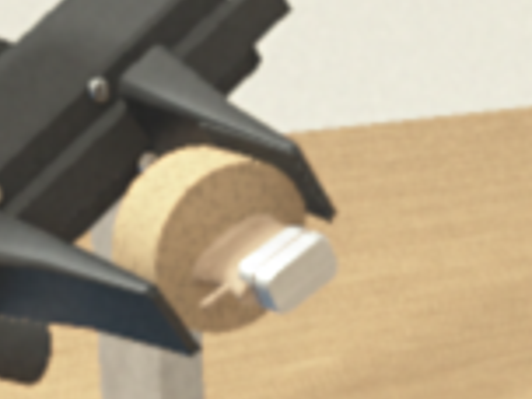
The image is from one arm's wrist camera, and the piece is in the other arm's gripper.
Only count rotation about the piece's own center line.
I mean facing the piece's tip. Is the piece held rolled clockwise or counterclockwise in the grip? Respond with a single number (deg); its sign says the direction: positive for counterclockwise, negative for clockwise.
-8
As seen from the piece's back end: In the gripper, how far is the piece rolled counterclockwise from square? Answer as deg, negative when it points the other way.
8
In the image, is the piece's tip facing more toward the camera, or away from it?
toward
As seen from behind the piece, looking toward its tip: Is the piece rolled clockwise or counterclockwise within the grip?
counterclockwise
